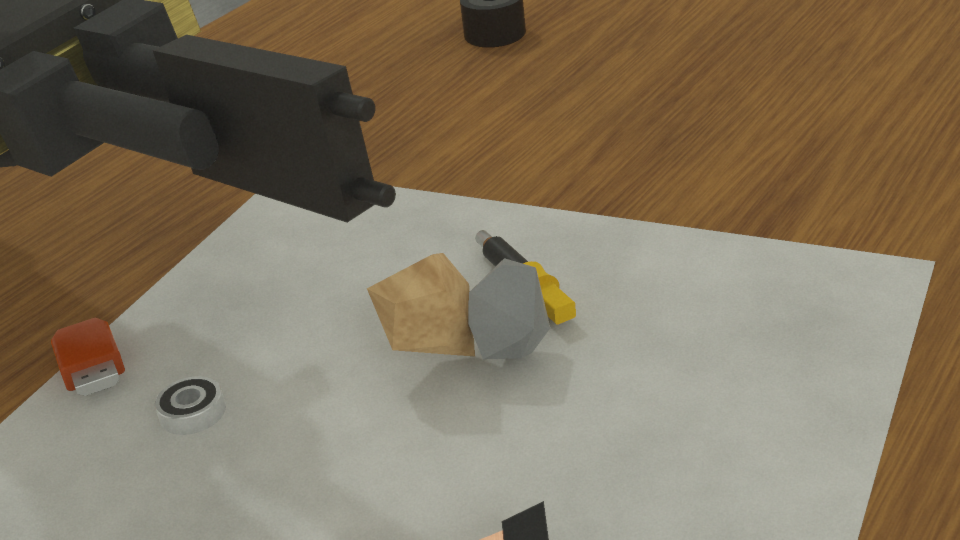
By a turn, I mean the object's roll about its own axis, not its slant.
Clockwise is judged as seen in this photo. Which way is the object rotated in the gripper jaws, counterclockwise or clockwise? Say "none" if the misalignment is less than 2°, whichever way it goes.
Clockwise
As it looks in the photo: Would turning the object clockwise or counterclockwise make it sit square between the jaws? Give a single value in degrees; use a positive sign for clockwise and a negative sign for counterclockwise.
-5
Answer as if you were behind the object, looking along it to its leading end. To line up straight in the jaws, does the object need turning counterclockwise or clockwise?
Clockwise
